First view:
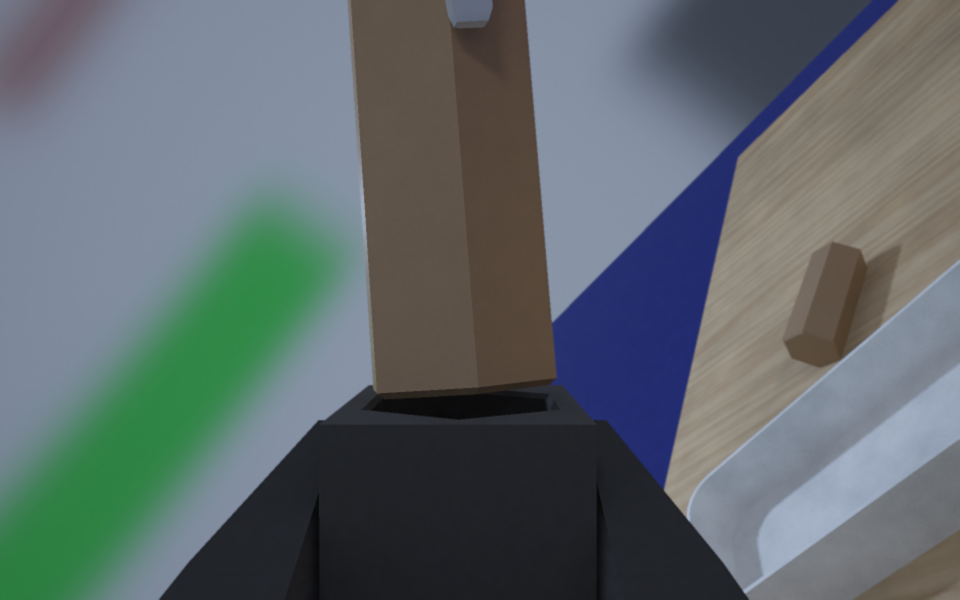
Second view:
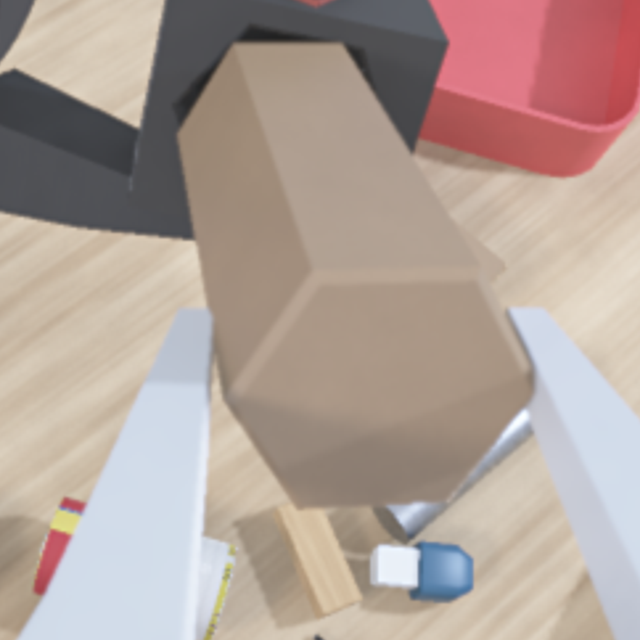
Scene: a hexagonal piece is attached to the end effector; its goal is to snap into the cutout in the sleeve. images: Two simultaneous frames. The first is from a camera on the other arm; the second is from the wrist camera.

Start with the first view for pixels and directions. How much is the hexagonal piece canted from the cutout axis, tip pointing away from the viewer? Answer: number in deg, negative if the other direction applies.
-5
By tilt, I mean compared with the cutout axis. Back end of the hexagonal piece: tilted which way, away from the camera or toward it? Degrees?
Away from the camera, 5°
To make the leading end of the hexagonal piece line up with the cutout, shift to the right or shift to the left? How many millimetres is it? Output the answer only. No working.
0.2 mm right
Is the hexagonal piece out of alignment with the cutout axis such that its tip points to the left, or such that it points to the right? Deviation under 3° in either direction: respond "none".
right
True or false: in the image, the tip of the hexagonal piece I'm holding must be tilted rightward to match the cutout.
False
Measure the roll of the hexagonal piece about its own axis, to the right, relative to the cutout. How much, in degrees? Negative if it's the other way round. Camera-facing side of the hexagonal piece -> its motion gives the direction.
11
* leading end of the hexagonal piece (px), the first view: (461, 390)
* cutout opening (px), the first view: (462, 401)
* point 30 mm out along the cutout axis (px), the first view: (462, 248)
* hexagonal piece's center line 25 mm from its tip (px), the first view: (451, 263)
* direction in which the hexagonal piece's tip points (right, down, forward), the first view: [0.08, 0.99, -0.07]
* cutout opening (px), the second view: (282, 127)
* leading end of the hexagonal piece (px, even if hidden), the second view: (282, 131)
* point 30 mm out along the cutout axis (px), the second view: (290, 202)
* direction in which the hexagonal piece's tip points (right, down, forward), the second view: [-0.12, -0.46, 0.88]
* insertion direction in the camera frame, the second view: [-0.03, -0.51, 0.86]
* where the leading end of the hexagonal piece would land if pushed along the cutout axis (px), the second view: (282, 126)
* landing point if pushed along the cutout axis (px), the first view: (461, 401)
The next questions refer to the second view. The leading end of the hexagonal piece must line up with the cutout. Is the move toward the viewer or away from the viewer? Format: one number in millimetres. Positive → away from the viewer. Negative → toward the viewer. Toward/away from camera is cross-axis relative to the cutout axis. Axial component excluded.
0.3
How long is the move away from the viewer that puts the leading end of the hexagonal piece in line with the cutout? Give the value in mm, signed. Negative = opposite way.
0.3
